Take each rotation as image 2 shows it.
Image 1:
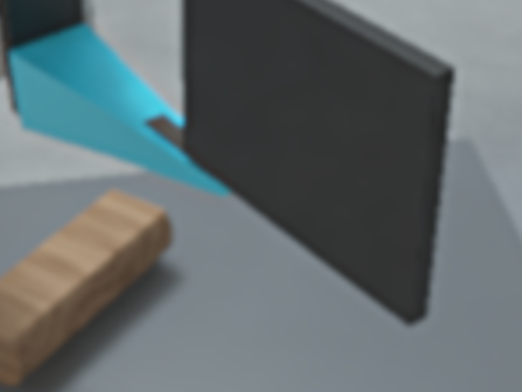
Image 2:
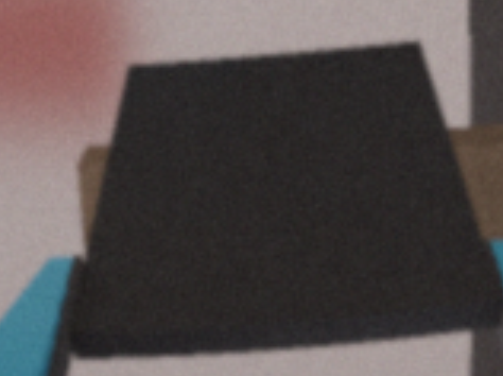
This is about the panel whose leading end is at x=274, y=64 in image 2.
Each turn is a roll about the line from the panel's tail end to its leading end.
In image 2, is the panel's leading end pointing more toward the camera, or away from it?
away
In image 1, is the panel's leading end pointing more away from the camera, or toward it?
toward
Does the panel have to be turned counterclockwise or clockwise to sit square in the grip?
clockwise
